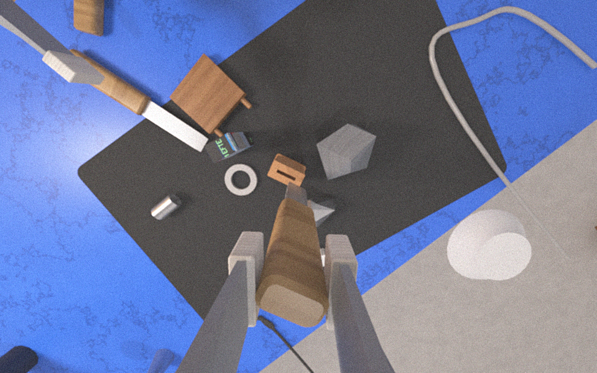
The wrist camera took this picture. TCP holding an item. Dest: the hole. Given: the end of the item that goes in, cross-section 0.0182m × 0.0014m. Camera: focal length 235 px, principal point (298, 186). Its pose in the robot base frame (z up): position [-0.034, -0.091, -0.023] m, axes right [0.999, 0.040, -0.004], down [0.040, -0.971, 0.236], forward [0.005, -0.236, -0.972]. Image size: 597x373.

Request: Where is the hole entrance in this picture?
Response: (286, 175)

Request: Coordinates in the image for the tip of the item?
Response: (297, 185)

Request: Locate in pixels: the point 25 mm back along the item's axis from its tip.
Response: (296, 192)

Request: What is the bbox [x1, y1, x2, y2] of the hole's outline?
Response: [276, 169, 296, 181]

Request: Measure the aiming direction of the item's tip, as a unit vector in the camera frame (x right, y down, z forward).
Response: [0.00, -0.24, 0.97]

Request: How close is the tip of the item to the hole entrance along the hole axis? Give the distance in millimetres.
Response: Can't tell exactly from nearly end-on: about 0 to 20 mm. A side view would settle it.

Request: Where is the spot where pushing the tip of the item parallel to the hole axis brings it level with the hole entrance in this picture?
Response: (297, 183)

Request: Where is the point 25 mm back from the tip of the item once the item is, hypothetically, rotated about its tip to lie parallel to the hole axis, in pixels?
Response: (296, 192)

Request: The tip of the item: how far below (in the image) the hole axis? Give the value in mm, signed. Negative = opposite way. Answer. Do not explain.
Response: 9

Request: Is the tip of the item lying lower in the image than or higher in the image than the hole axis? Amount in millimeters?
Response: 9 mm lower

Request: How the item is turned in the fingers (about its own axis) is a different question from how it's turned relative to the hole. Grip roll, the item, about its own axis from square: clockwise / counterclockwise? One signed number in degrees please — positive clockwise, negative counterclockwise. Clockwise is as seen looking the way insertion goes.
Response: 25

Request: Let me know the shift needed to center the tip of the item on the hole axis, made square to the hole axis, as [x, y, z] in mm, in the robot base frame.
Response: [-11.1, 8.1, 0.0]

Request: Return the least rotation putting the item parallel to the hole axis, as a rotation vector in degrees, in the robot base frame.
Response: [0, 0, 0]

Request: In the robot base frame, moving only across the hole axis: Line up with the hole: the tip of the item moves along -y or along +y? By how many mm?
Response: 8 mm +y

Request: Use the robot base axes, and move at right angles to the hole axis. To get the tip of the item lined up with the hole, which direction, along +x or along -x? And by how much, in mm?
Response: 11 mm -x

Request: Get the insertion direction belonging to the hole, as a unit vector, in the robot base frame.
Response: [0.00, 0.00, -1.00]
